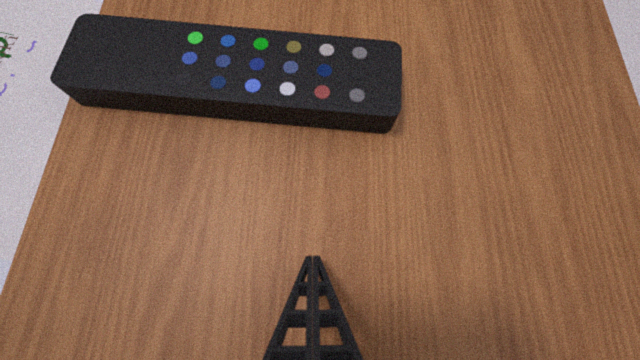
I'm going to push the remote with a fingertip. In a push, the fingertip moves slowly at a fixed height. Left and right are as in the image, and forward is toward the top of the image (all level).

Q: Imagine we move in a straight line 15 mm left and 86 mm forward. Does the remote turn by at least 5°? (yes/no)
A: yes

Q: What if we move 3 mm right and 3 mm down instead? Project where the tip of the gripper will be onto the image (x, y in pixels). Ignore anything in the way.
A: (321, 260)
